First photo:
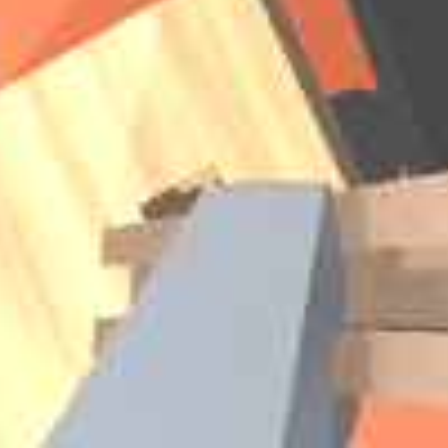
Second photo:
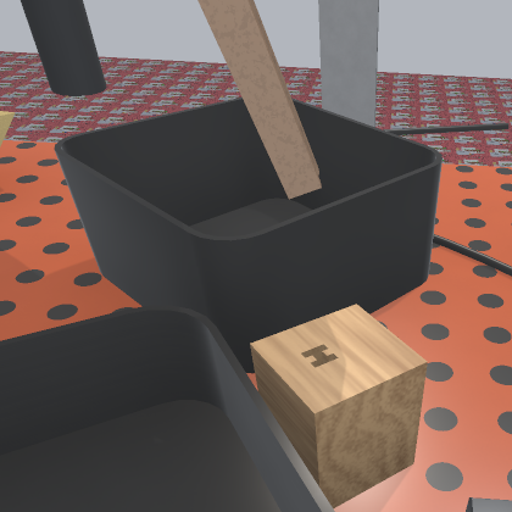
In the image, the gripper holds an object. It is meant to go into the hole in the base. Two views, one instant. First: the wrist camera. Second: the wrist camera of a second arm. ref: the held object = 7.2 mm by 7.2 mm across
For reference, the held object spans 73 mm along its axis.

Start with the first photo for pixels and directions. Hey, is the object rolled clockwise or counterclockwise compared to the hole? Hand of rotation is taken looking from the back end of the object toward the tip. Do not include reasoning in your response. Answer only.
clockwise
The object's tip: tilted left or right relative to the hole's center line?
left
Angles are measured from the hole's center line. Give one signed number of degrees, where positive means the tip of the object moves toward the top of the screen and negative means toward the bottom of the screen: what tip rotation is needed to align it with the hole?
8
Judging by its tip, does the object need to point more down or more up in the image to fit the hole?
up
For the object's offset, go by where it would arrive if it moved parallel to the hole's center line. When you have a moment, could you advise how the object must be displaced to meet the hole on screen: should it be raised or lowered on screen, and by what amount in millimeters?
Lowered, 2.0 mm
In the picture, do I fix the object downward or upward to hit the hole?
Fix it downward in the picture.
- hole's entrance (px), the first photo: [194, 223]
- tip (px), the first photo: [153, 289]
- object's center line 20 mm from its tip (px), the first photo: [239, 288]
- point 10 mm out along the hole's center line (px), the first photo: [183, 240]
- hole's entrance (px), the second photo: [319, 355]
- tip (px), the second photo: [304, 183]
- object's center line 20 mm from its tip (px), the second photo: [261, 82]
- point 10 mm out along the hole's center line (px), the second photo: [317, 325]
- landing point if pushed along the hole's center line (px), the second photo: [314, 360]
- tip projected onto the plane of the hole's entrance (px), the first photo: [211, 198]
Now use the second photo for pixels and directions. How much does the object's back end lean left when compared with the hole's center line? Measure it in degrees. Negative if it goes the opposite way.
19
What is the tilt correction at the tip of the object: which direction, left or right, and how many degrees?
Left, 19°
